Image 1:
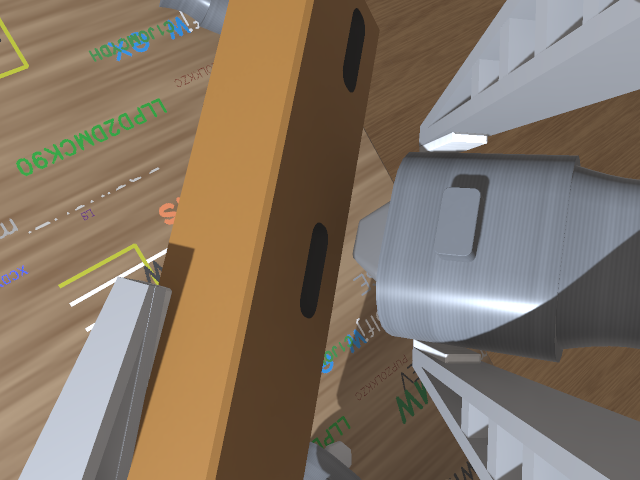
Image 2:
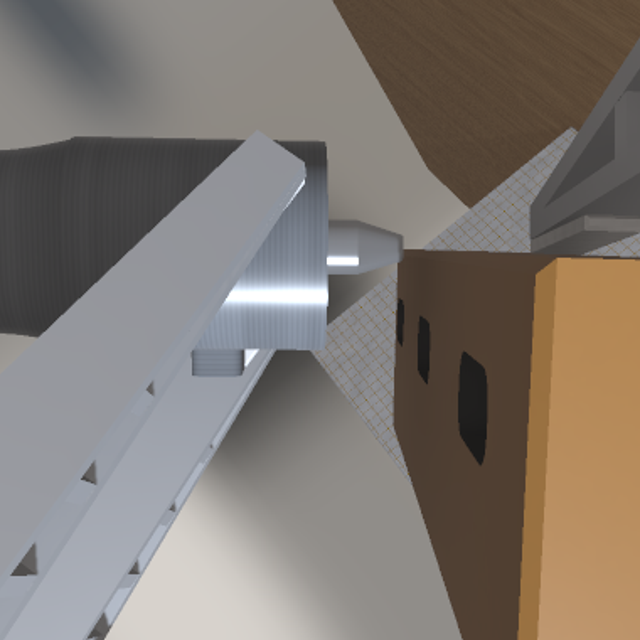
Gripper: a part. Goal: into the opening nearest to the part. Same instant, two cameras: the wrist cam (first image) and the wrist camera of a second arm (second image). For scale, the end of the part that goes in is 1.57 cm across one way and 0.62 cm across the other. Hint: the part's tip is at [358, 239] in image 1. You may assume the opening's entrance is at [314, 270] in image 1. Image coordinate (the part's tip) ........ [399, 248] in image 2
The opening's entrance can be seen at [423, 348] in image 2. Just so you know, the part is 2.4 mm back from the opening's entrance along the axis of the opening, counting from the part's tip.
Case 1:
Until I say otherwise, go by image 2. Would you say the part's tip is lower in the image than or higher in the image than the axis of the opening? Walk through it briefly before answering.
Tip at [399, 248], opening at [423, 348]
Gap along the axis ≈ 2.4 mm
Pushed straight in, it lands at [420, 248]
Its miss has a component of 99.6 px up in the image
Scale that way ≈ 8.59 px/mm
Offset = 99.6 / 8.59 = 11.6 mm
=> Higher
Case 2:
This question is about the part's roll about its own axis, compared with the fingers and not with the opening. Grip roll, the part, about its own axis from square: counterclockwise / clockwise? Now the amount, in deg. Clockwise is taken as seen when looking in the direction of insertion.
Clockwise, 17°
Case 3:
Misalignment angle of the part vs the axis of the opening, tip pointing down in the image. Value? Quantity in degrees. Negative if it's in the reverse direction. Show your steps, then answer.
Tip at [399, 248]
30 mm back along its center line: [147, 245]
If it were straight, that would be at [149, 241]
The difference has a component of 4.1 px down in the image
At about 8.5 px/mm, that's 4.1 / 8.5 = 0.5 mm
Its rear end leans asin(0.5 / 30) = 1° that way, so its tip points up in the image
=> -1
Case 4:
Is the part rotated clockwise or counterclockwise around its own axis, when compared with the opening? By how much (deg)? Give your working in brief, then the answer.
Across its tip, its midline runs from [399, 260] to [400, 235]
Matched to the opening, that would run from [399, 260] to [400, 235]
So it's rolled about 0°
=> 0°
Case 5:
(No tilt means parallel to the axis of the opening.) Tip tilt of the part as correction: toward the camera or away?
As correction, the tip should be tilted 3° toward the camera.
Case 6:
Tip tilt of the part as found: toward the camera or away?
As found, the tip is tilted 3° away from the camera.
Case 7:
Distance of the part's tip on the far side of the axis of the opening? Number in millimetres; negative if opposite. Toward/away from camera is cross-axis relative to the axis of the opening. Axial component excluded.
+8.7
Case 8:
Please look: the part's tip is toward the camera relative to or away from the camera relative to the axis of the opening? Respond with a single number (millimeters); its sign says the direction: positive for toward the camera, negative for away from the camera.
-8.7
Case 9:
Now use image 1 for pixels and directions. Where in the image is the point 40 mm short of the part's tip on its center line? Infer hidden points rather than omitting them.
[591, 260]
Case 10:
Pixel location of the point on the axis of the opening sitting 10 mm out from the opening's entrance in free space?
[370, 274]
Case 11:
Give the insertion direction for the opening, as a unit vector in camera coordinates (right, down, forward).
[-0.91, -0.04, 0.42]
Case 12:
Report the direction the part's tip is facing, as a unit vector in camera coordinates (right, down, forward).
[-0.89, -0.08, 0.44]
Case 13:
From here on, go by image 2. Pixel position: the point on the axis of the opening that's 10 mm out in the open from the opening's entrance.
[335, 346]
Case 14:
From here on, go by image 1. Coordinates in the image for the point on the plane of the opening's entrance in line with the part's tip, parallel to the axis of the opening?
[346, 239]
